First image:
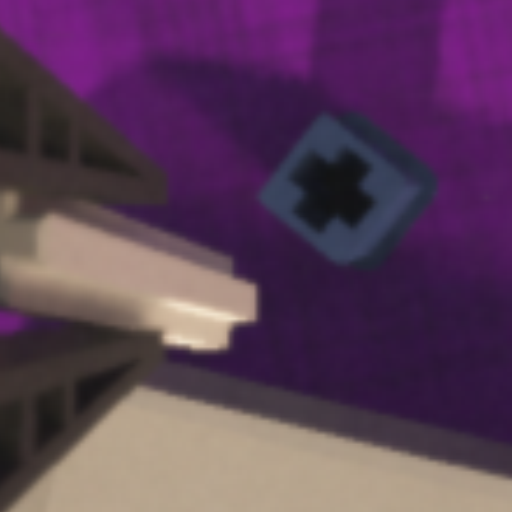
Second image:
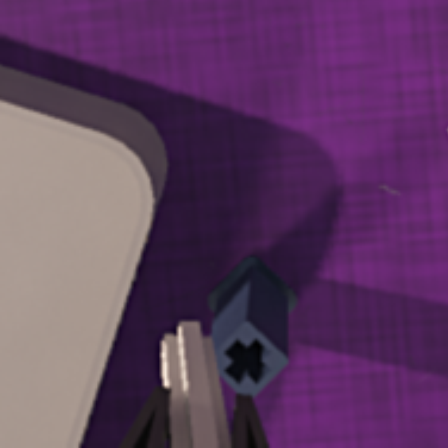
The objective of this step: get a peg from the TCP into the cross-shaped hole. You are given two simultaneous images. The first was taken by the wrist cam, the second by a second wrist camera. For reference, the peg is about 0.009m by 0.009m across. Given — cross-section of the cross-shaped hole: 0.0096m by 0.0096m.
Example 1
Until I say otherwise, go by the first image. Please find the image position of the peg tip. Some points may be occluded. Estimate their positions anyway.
[215, 303]
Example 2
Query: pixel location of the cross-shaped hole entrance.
[331, 189]
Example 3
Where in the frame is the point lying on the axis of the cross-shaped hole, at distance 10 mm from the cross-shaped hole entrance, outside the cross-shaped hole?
[319, 188]
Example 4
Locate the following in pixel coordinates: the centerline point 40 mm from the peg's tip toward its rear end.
[65, 261]
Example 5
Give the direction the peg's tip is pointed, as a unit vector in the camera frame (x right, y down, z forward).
[0.37, 0.14, 0.92]
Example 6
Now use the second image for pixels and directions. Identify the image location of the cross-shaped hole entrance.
[247, 361]
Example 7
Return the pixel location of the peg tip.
[187, 344]
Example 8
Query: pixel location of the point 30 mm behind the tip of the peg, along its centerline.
[196, 422]
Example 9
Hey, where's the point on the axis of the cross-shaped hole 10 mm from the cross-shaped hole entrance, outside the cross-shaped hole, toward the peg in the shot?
[245, 387]
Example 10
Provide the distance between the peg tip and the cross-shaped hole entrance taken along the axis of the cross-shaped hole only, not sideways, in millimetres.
15.0 mm
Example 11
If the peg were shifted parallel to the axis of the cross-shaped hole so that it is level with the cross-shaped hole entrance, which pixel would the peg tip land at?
[194, 308]
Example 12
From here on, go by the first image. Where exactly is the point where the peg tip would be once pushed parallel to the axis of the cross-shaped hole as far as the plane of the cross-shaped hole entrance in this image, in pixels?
[242, 294]
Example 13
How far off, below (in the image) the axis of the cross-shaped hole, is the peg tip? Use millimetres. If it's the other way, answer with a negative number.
11.9
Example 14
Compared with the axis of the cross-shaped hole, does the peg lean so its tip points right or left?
Right
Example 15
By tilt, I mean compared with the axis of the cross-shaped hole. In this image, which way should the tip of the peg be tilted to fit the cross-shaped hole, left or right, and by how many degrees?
Left, 5 degrees
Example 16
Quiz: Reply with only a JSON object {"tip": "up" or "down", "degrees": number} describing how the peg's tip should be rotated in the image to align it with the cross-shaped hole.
{"tip": "up", "degrees": 8}
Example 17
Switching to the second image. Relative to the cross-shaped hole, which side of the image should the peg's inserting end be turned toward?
Right
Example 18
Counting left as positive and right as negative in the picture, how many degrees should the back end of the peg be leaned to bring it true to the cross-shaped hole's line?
8°
